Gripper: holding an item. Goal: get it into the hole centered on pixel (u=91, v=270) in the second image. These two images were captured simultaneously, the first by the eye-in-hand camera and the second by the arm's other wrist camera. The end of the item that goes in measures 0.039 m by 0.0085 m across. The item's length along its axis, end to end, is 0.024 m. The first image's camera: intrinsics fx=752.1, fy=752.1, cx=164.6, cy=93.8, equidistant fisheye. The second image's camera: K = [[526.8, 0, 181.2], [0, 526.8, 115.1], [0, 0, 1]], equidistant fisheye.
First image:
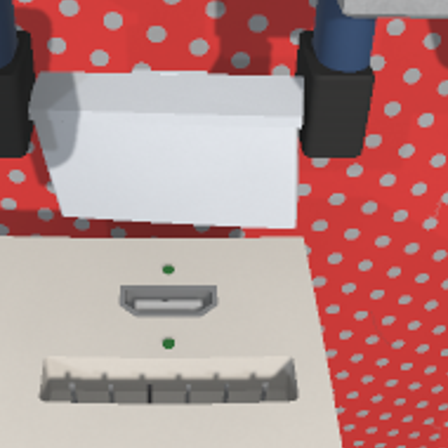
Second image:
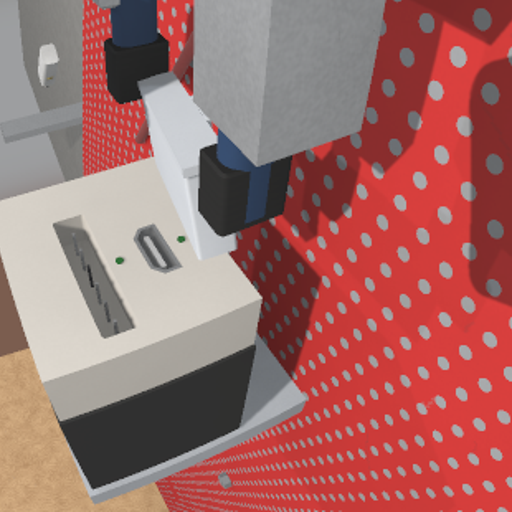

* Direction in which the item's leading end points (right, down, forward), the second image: [0.15, 0.86, 0.49]
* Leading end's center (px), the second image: x=192, y=201
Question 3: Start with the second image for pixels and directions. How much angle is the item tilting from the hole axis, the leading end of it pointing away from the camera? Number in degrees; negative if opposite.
-4
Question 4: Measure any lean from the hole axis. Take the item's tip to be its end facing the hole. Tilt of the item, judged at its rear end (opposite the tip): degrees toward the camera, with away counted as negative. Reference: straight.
-4°
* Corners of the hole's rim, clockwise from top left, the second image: x=51, y=223, x=83, y=214, x=140, y=325, x=102, y=339
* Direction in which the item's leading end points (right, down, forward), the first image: [0.11, 0.77, 0.62]
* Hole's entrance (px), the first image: x=168, y=380
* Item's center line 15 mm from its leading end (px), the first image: x=169, y=139
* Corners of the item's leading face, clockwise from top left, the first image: x=73, y=181, x=298, y=191, x=295, y=230, x=60, y=217
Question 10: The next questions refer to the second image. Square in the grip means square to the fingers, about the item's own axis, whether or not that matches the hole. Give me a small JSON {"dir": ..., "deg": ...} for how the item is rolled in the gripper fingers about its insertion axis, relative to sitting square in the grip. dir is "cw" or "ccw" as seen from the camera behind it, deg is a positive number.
{"dir": "cw", "deg": 10}
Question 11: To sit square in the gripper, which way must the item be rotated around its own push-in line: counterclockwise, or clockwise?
It must be rotated counterclockwise, by 10 degrees.
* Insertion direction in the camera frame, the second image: [0.01, 0.84, 0.54]
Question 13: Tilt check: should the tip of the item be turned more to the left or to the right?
left
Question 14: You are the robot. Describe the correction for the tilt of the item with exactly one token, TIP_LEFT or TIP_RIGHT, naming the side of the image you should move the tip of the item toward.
TIP_LEFT
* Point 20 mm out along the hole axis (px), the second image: x=80, y=209
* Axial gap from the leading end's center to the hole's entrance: 13 mm
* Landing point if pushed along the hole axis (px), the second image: x=191, y=241
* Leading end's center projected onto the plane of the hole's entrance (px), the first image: x=178, y=261
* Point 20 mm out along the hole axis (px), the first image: x=169, y=295
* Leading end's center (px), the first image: x=179, y=205
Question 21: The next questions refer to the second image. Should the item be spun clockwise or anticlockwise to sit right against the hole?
anticlockwise
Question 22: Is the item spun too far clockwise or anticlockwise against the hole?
clockwise
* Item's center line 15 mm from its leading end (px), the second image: x=182, y=148
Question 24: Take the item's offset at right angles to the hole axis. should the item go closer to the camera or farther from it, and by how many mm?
closer to the camera, 7 mm
